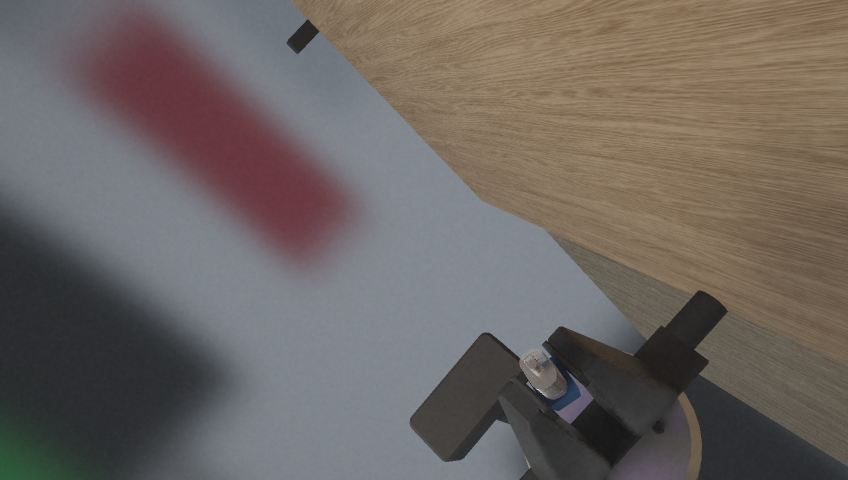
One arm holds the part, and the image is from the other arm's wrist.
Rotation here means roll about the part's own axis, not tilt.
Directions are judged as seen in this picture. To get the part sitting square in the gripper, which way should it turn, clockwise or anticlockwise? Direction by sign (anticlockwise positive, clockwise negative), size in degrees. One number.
13

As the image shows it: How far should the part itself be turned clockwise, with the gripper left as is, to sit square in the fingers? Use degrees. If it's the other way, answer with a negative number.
-13

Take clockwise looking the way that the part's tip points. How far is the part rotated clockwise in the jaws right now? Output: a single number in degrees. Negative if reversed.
-13
